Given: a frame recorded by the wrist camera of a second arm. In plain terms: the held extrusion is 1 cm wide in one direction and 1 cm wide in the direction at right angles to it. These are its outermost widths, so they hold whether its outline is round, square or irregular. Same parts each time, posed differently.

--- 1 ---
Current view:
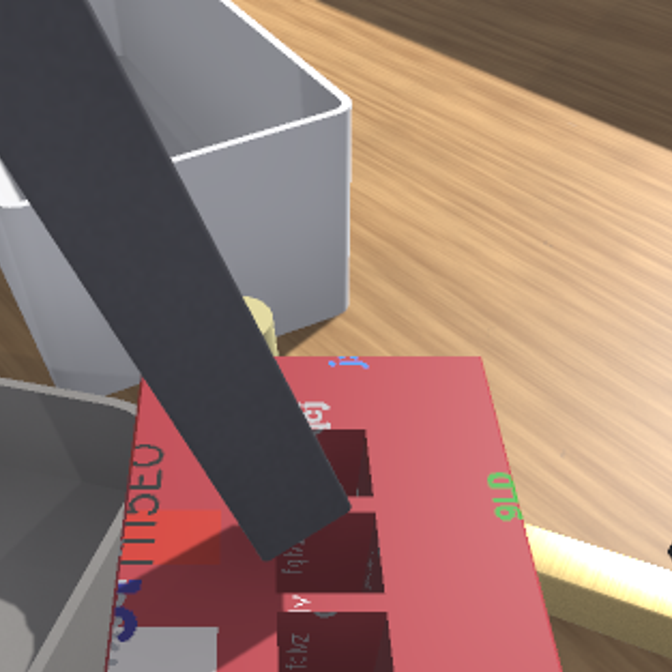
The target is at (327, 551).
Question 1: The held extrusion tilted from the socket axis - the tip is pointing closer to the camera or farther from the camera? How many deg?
closer, 6°
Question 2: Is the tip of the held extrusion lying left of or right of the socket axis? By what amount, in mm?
left, 3.9 mm
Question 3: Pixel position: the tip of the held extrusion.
(291, 510)

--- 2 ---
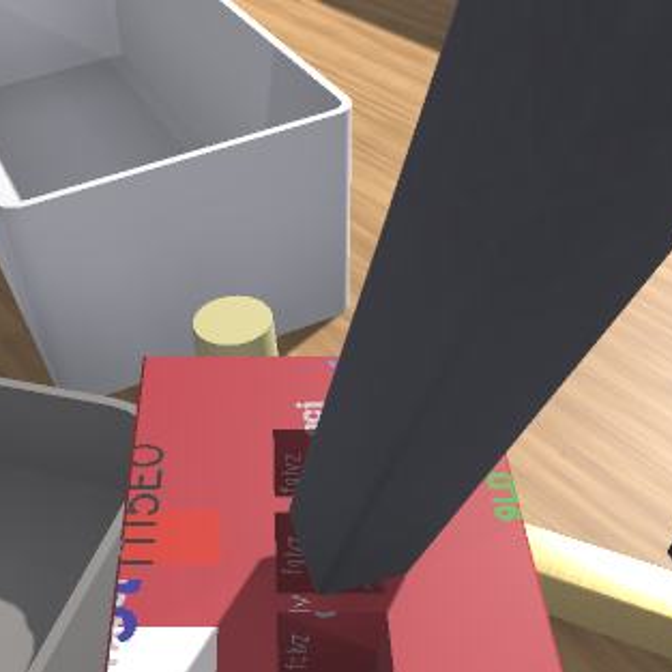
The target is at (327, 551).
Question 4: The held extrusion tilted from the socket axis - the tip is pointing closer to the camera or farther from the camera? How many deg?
farther, 18°
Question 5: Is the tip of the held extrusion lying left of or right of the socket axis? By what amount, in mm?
right, 1.9 mm
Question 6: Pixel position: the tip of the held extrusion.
(348, 539)

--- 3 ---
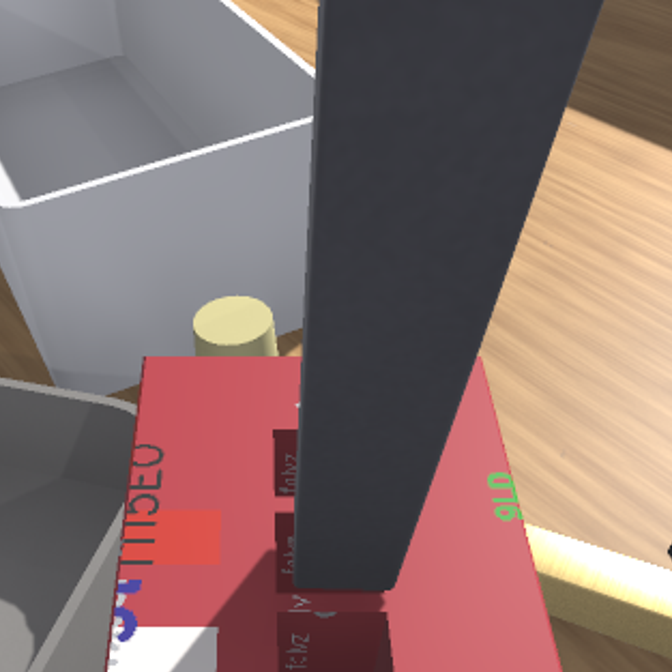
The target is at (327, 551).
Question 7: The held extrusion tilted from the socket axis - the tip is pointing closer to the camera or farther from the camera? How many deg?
farther, 15°
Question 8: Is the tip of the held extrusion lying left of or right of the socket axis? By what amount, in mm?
right, 1.5 mm
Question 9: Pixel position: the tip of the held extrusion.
(343, 542)

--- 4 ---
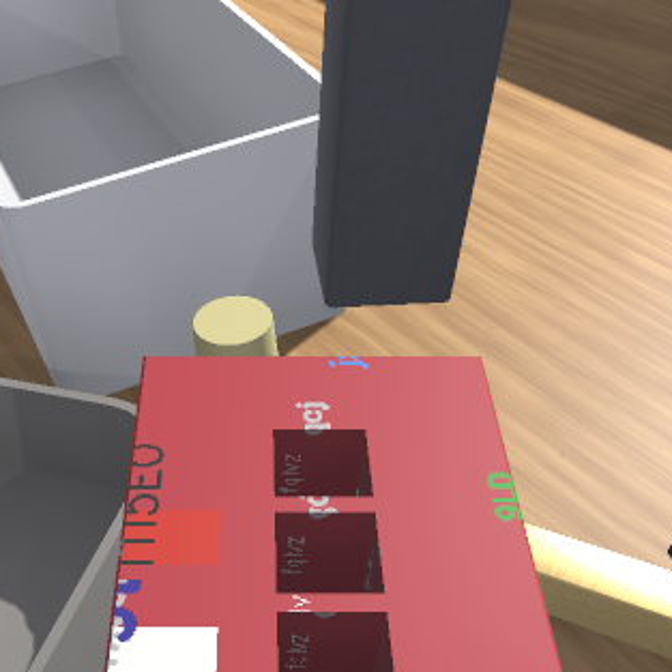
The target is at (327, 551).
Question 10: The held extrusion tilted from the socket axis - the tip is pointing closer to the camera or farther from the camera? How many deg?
0°
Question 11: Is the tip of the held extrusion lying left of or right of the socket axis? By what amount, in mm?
right, 1.5 mm
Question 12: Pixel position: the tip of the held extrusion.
(378, 269)

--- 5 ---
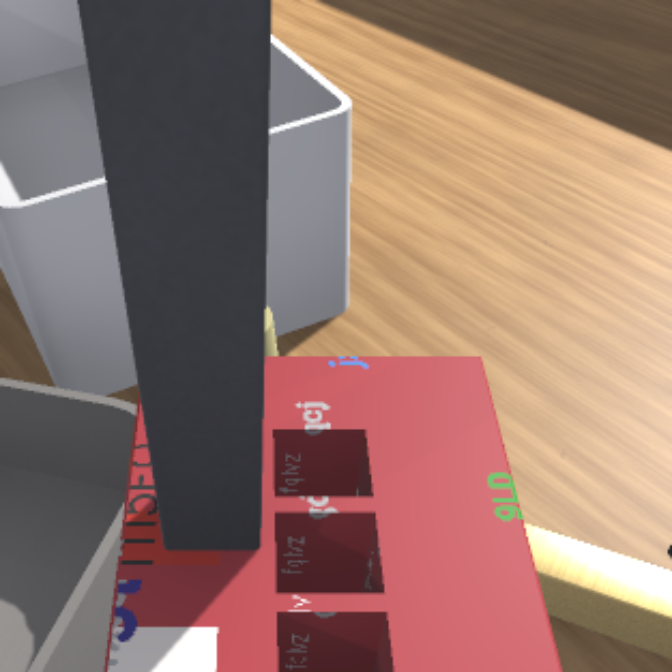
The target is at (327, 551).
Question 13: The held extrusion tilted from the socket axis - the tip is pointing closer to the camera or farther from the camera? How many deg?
farther, 6°
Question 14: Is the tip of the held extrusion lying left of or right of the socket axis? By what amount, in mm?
left, 11.9 mm
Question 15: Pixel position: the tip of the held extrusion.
(213, 510)

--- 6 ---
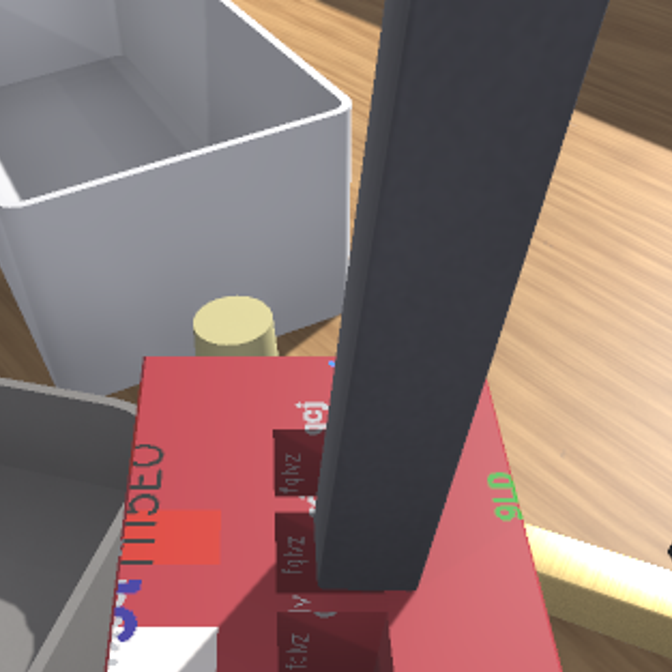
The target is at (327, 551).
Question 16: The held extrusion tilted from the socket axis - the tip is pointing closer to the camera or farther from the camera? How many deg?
farther, 1°
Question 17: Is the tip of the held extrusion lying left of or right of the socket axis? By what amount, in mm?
right, 3.7 mm
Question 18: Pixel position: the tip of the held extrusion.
(364, 550)
